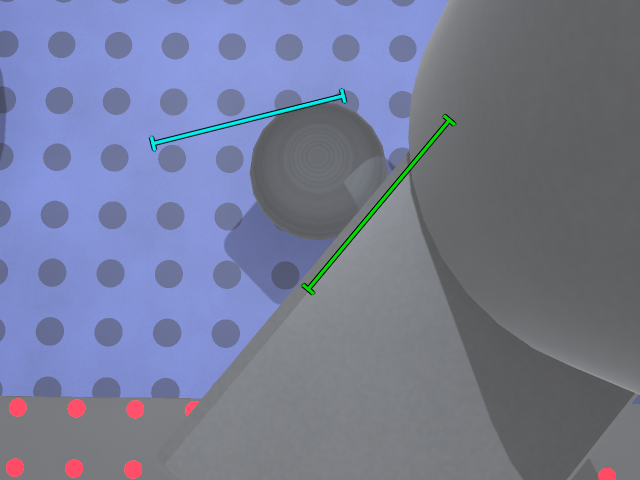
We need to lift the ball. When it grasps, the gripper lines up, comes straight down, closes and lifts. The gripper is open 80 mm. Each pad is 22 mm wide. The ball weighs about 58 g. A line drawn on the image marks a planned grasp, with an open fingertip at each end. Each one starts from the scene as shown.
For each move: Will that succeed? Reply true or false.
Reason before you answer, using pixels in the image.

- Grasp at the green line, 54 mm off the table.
Open fingertips: (308, 289) and (449, 120)
Way in: clear.
Between the pads: nothing. They close 2 mm short of it.
Answer: false

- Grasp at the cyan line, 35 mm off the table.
Open fingertips: (153, 143) and (343, 95)
Way in: a finger hits the ball at (352, 113).
Answer: false
